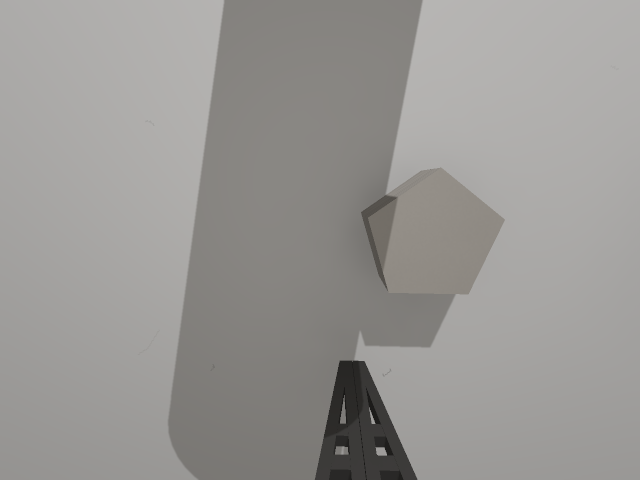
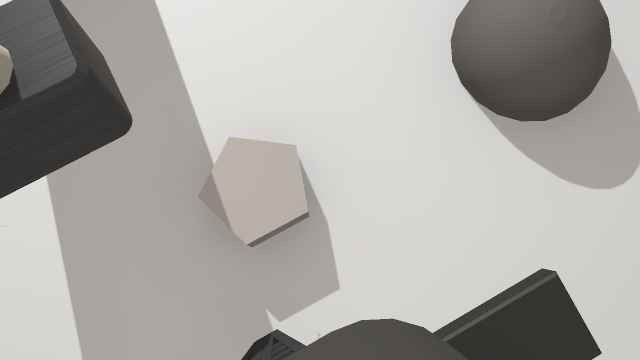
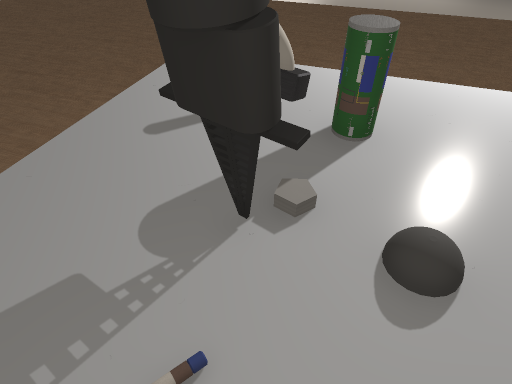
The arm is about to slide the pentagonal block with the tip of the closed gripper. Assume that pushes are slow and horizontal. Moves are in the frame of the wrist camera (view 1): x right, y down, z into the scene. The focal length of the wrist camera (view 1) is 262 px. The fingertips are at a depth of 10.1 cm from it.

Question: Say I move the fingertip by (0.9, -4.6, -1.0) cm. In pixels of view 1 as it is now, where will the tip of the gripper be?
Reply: (381, 247)

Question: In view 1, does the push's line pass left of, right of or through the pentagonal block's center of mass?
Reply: Left of it

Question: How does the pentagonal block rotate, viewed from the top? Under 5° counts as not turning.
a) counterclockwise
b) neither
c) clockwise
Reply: c

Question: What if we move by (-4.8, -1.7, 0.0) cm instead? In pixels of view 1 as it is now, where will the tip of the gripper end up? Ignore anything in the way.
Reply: (227, 319)

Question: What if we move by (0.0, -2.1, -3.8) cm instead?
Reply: (370, 352)

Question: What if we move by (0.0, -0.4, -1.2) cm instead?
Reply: (356, 371)
